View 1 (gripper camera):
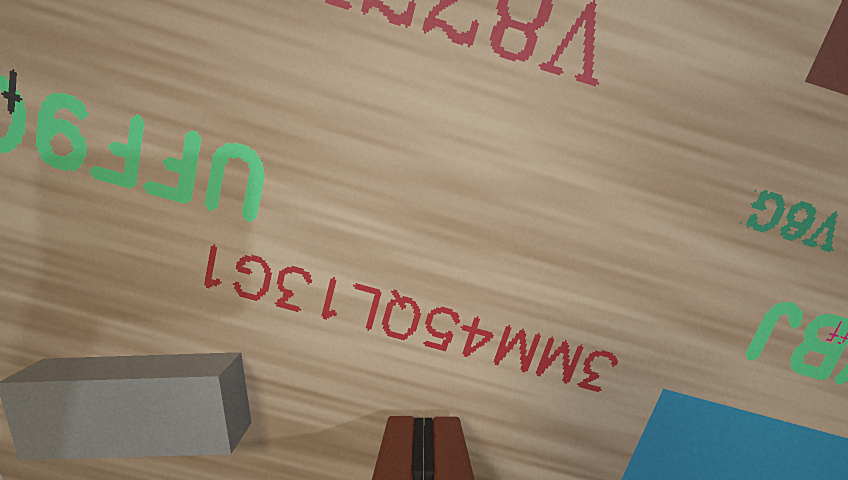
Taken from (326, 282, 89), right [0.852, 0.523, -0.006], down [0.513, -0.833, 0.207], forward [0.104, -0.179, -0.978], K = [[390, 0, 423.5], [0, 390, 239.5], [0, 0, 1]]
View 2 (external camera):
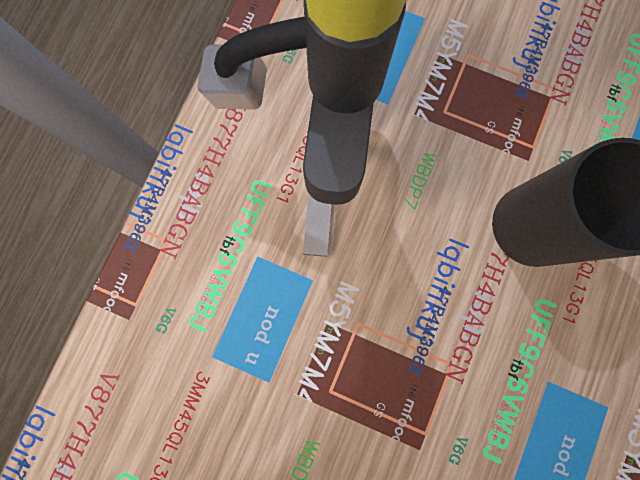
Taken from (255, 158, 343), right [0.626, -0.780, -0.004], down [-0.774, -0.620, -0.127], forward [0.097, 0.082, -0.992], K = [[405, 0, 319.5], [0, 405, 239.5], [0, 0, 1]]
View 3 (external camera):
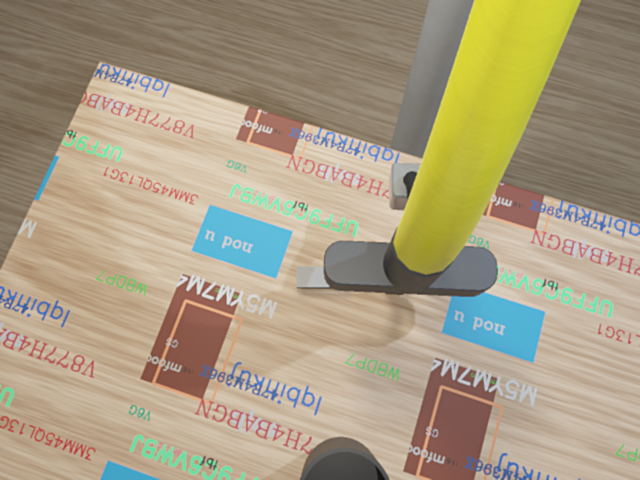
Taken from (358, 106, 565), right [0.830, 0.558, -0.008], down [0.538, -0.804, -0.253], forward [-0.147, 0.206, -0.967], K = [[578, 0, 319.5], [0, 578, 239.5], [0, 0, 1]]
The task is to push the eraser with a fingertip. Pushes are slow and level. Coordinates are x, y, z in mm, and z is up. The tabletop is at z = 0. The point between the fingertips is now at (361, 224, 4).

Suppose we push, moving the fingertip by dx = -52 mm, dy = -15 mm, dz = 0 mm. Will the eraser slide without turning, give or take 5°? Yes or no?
No
